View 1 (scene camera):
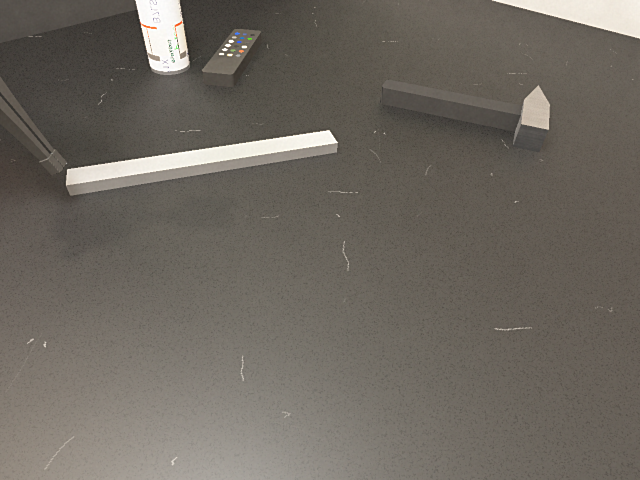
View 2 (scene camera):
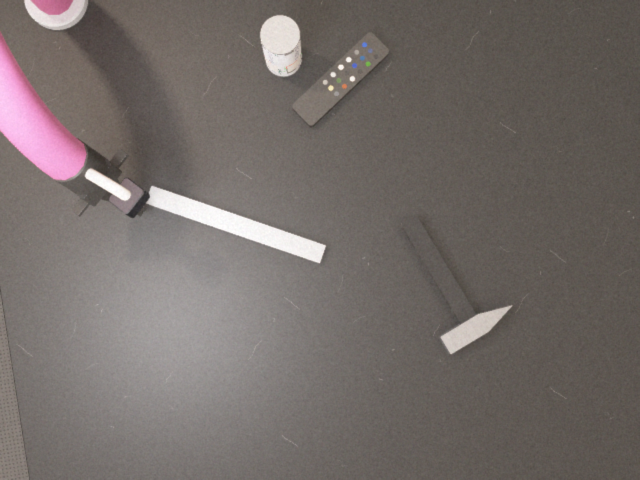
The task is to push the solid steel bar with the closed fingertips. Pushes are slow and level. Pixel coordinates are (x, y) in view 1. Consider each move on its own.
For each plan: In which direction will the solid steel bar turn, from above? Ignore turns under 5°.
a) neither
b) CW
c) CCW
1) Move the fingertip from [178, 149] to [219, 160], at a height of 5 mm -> a
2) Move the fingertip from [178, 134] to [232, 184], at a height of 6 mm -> c
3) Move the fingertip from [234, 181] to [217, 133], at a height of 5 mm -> c
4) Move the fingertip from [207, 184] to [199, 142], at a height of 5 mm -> b
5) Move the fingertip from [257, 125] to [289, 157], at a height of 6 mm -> b
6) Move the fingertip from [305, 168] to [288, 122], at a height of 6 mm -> c
